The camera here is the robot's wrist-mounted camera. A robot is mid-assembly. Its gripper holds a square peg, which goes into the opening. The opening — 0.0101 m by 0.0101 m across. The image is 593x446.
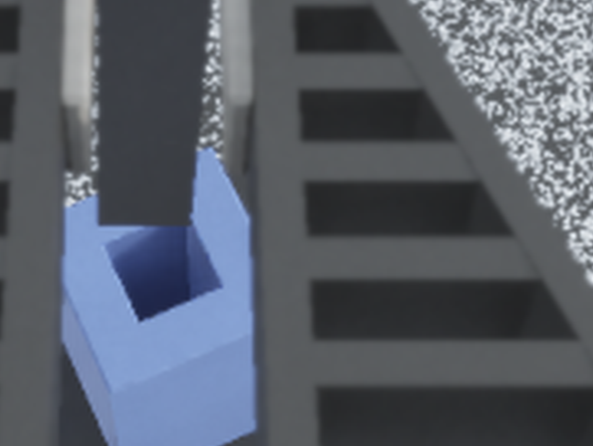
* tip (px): (144, 184)
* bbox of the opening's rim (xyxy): [103, 209, 222, 322]
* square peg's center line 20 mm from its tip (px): (149, 80)
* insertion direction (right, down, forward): [0.03, 0.52, 0.85]
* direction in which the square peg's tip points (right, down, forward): [-0.03, 0.55, 0.84]
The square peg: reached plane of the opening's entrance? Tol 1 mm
no
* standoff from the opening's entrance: 3.0 cm
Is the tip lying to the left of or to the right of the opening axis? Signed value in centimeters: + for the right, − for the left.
-0.1
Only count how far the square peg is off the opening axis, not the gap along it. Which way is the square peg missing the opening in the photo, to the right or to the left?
It's missing it to the left.
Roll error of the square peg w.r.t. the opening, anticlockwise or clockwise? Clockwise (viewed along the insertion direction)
clockwise
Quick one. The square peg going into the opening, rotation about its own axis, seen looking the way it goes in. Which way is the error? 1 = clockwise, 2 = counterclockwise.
1
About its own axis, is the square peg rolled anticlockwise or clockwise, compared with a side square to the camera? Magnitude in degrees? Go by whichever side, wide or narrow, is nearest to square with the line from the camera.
anticlockwise, 2°
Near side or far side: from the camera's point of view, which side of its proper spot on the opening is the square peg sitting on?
Near side
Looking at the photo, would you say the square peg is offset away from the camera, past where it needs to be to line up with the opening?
No
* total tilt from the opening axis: 4°
